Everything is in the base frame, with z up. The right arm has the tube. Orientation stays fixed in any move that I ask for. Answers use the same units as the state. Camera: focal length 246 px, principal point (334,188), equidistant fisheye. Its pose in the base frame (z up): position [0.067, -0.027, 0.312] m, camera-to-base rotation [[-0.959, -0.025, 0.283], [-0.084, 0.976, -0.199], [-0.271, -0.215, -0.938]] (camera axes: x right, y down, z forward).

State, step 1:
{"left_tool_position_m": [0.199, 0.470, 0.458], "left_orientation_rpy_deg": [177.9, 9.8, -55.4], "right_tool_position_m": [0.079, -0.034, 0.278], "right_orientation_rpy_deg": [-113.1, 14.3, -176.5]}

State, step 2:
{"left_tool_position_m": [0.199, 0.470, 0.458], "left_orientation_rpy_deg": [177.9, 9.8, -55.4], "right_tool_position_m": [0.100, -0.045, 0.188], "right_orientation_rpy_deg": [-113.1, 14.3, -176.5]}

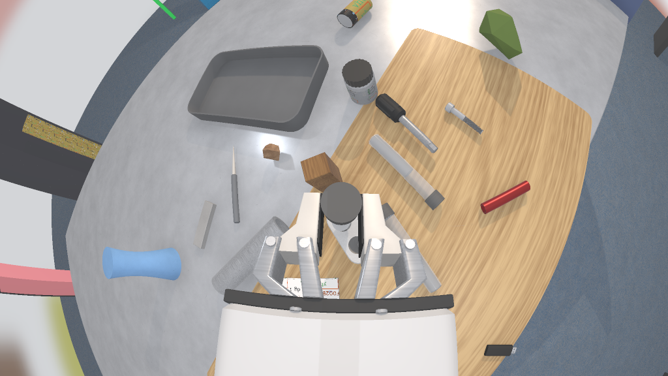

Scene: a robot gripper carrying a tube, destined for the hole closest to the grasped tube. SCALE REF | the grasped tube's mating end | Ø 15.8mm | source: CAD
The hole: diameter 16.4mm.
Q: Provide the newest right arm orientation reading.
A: [-113.1, 14.3, -176.5]

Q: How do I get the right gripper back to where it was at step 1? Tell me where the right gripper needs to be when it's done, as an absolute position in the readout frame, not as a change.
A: [0.079, -0.034, 0.278]
